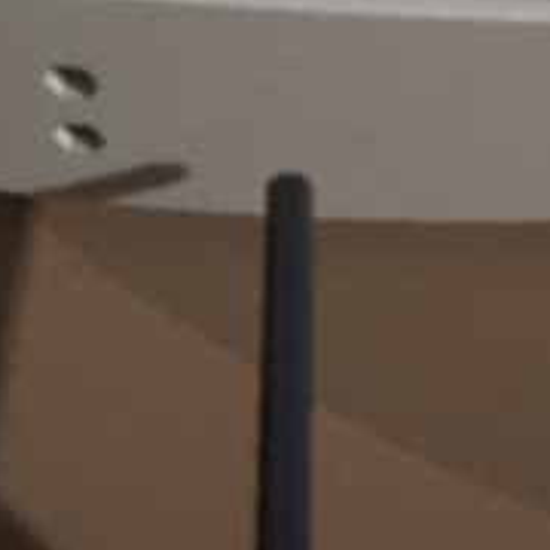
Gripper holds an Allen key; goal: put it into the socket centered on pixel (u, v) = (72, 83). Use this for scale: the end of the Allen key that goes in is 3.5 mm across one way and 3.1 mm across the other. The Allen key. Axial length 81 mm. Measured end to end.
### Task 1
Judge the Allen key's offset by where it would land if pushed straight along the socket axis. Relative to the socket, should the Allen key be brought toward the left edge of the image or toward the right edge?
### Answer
It should be brought toward the left edge.
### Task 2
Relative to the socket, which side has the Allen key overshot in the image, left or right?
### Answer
Right
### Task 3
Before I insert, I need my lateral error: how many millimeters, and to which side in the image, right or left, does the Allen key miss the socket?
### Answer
17.2 mm, right
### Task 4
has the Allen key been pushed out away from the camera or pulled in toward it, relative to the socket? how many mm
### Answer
pushed out away from the camera, 4.1 mm
